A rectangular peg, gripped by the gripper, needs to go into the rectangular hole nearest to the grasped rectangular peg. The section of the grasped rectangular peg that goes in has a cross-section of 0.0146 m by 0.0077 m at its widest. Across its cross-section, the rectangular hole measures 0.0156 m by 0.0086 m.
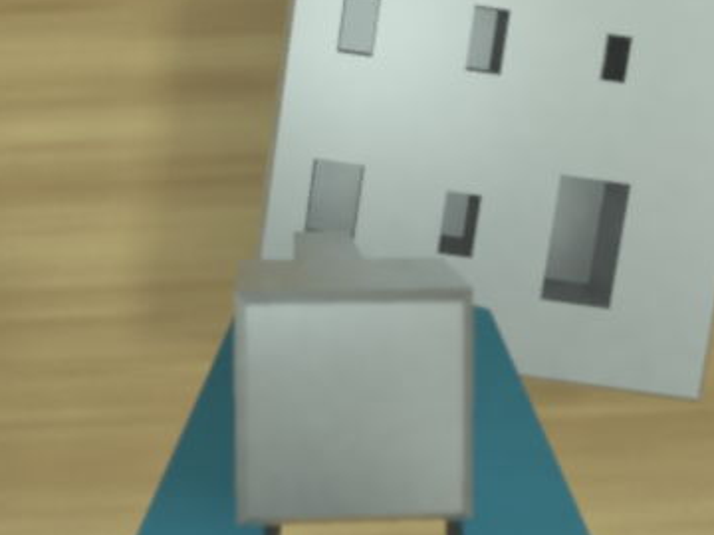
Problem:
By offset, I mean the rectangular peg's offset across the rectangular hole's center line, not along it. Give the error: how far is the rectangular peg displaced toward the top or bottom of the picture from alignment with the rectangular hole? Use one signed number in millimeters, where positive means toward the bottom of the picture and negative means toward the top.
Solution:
+5 mm

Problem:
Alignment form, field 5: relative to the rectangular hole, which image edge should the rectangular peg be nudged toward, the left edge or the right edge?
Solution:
Right edge

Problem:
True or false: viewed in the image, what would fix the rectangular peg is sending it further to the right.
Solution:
True

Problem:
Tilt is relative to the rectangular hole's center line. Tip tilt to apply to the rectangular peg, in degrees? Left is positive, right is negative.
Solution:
-4.4°

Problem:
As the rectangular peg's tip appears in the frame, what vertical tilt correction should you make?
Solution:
Tip tilted up

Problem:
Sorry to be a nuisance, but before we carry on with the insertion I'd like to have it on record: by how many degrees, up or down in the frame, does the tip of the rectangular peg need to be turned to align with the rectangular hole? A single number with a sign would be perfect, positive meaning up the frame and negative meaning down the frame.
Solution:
+2.9°

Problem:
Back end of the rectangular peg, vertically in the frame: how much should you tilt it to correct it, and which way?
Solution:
2.9°, down

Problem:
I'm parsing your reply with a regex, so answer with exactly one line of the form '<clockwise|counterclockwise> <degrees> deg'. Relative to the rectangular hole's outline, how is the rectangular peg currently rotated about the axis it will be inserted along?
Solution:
counterclockwise 8.1 deg

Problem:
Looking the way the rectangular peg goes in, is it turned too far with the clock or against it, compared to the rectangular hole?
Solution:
Against it

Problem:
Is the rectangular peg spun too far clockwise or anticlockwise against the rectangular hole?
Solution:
anticlockwise
